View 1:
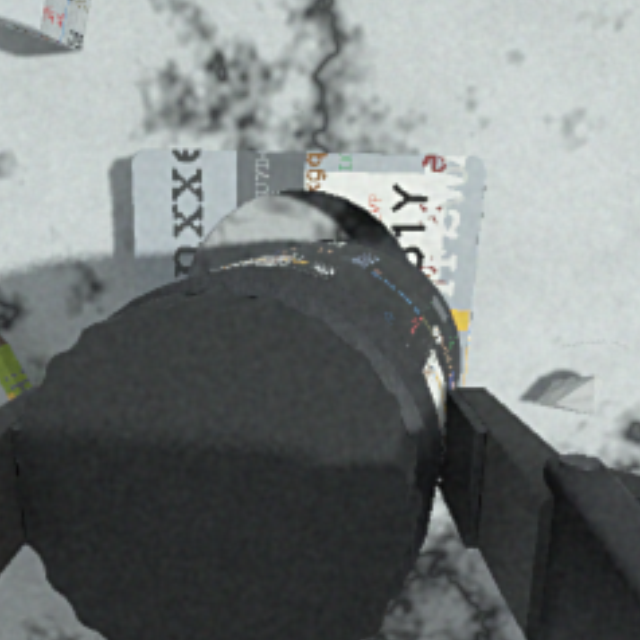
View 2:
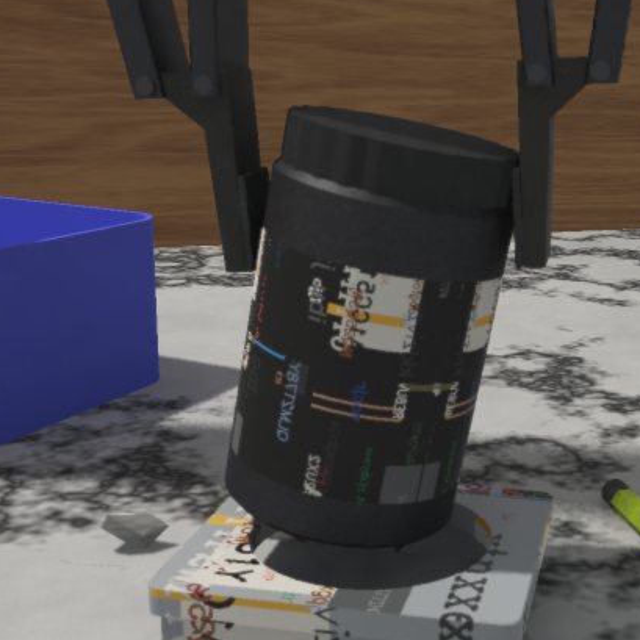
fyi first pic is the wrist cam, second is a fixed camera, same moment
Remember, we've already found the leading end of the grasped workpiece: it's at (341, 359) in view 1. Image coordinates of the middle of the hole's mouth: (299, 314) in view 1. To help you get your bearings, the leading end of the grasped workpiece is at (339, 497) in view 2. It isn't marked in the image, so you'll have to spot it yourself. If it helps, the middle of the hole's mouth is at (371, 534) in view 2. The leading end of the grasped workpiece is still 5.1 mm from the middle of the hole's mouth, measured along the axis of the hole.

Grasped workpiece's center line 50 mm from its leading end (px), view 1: (293, 411)
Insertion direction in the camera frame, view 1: [0.09, -0.31, 0.94]
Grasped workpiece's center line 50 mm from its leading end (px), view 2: (370, 326)
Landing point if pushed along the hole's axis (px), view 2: (339, 514)
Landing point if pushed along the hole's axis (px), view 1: (341, 355)

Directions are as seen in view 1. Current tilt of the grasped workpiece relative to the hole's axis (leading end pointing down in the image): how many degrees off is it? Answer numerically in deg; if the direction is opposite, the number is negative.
0

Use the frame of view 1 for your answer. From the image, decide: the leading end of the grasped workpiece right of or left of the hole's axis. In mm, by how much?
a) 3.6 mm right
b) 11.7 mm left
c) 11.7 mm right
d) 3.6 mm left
c

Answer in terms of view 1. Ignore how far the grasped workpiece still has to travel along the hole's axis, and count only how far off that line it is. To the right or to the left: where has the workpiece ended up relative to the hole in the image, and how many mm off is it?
To the right, 11.7 mm

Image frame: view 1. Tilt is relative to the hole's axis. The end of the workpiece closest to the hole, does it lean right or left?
It leans right.

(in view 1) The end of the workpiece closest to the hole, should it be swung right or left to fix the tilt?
It should be swung left.

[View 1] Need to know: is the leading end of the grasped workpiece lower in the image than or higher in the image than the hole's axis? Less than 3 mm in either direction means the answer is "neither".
Lower

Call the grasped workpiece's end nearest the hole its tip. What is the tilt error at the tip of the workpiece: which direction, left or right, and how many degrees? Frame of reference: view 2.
Left, 10°

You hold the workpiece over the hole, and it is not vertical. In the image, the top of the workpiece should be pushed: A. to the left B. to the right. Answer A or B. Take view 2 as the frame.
A

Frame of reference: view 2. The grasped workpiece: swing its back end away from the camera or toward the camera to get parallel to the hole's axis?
Away

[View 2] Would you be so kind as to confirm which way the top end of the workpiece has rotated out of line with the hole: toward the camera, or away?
Toward
